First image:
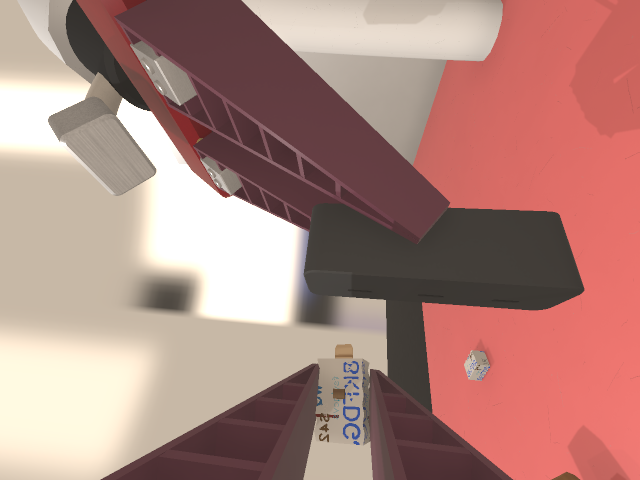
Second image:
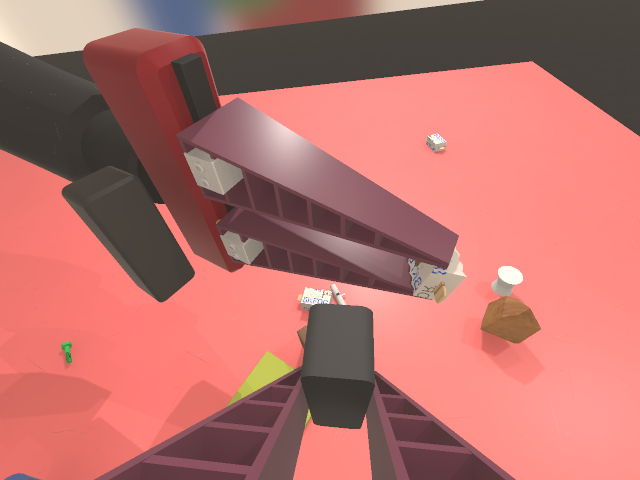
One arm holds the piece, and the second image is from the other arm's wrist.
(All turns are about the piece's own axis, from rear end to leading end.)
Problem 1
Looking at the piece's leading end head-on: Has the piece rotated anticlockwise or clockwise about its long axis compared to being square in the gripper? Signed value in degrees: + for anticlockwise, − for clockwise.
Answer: -14
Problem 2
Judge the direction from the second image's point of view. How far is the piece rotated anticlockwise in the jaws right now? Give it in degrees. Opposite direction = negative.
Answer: -14
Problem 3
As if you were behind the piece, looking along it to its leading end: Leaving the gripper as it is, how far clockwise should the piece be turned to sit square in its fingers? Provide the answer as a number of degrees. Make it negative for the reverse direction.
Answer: 14
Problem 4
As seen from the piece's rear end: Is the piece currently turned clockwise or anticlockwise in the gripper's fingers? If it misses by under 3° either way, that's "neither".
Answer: anticlockwise
